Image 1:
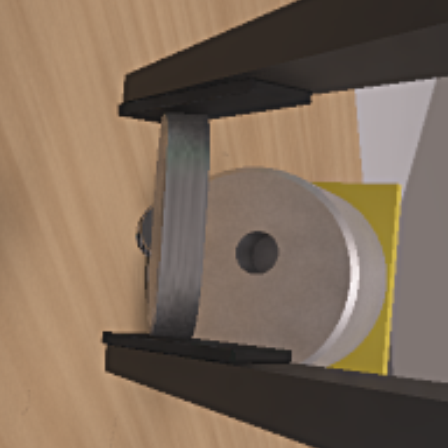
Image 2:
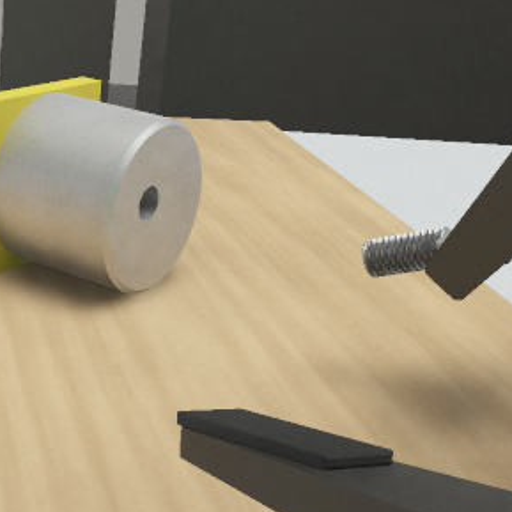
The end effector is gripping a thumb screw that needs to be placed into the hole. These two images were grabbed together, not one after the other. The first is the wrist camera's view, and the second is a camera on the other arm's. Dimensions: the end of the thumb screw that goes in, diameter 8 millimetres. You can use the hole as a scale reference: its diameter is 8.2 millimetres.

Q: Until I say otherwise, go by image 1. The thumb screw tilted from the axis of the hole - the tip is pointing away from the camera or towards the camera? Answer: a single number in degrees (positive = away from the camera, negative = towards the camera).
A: 24
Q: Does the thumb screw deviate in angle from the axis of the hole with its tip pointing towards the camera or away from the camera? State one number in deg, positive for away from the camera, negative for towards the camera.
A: 24
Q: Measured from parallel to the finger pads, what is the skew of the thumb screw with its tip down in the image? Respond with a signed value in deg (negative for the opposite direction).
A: -1
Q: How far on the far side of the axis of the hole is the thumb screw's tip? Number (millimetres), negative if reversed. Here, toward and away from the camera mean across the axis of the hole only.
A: -1.4
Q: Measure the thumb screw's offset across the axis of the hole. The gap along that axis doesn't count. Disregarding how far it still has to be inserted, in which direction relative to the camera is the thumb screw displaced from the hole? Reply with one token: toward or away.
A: toward
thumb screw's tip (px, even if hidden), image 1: [163, 234]
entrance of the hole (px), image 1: [256, 252]
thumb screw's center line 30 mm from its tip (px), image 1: [180, 224]
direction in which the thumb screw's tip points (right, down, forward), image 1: [0.08, -0.06, 0.99]
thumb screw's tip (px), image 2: [370, 258]
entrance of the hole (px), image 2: [148, 203]
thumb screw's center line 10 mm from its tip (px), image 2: [417, 251]
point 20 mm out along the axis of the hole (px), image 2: [226, 225]
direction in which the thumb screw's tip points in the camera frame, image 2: [-0.78, 0.14, 0.61]
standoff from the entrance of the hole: 53.0 mm
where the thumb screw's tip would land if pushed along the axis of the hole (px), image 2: [149, 197]
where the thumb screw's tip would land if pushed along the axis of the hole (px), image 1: [264, 252]
